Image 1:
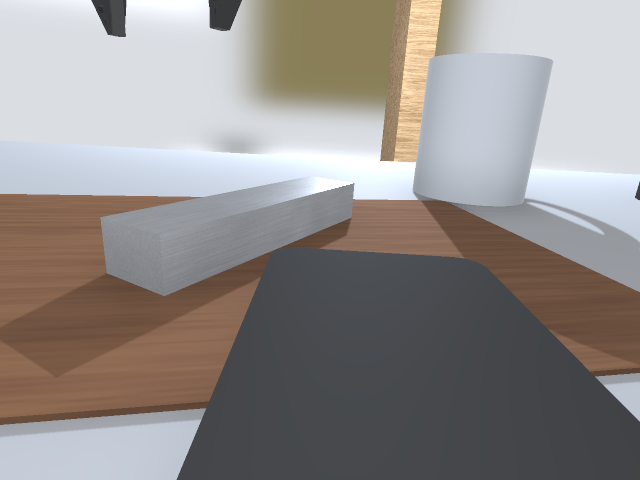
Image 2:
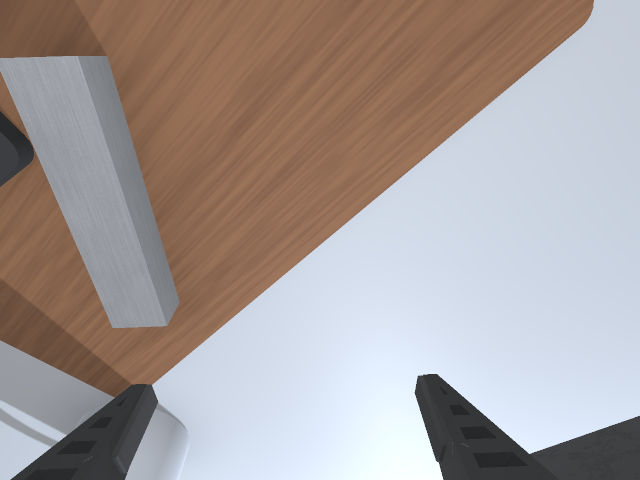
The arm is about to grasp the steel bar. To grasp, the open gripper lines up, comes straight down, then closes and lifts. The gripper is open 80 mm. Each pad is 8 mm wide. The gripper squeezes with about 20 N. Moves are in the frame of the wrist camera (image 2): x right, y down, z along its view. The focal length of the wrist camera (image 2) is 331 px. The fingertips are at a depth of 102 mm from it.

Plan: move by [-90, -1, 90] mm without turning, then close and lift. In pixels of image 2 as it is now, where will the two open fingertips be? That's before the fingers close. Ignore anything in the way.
[76, 319] and [215, 314]

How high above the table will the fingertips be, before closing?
14 mm

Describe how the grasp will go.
It swings in the fingers, since they grip too far from its center of mass.

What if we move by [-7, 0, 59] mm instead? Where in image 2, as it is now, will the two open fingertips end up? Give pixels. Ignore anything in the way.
[201, 336] and [365, 330]

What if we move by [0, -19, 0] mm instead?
[155, 328] and [415, 320]
